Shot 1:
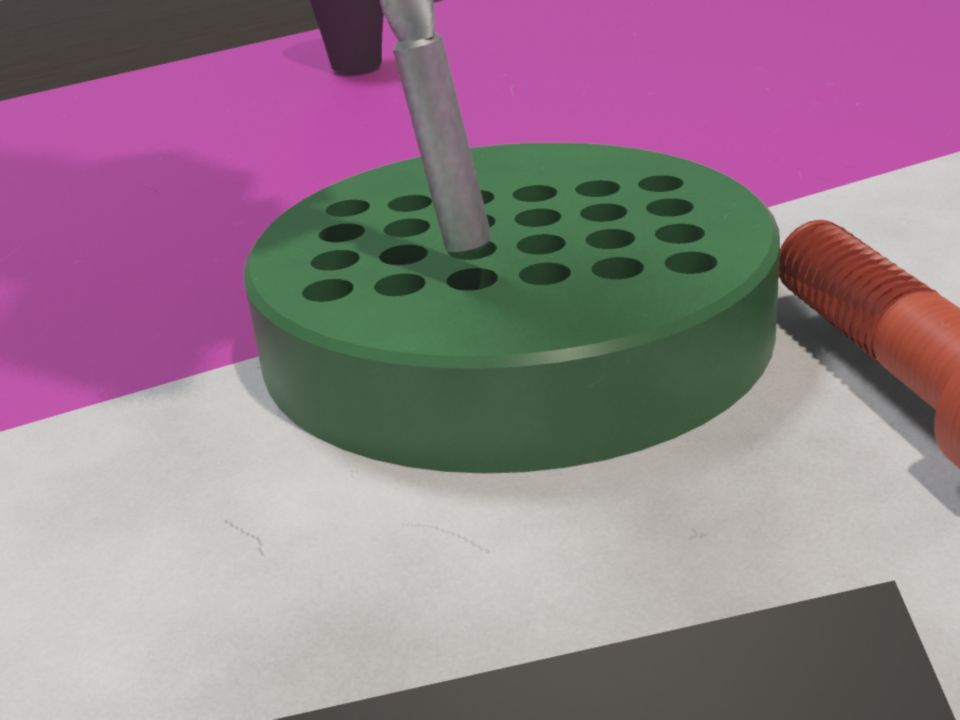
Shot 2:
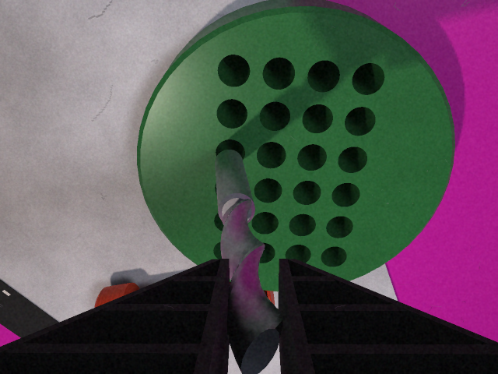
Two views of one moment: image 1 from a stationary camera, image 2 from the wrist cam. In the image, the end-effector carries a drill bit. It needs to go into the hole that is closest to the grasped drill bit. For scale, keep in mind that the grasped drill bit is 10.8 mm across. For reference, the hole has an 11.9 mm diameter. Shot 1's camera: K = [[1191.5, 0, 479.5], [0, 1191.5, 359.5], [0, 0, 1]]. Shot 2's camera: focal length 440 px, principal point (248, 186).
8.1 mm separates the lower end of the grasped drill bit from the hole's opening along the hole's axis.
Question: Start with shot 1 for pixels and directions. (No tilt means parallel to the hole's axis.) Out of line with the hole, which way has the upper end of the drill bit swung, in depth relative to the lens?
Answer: Away from the lens
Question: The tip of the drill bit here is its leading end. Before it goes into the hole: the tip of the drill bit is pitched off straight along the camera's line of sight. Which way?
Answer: Toward the lens
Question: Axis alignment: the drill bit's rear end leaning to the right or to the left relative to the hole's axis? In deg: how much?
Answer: 9 degrees left
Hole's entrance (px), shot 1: (472, 279)
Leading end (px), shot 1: (469, 246)
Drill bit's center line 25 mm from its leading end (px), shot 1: (442, 139)
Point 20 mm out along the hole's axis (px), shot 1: (464, 196)
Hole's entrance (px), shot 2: (230, 153)
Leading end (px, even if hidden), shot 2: (228, 162)
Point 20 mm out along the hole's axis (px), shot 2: (227, 176)
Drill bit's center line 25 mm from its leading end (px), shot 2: (232, 184)
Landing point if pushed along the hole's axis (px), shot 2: (229, 153)
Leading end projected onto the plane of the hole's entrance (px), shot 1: (472, 279)
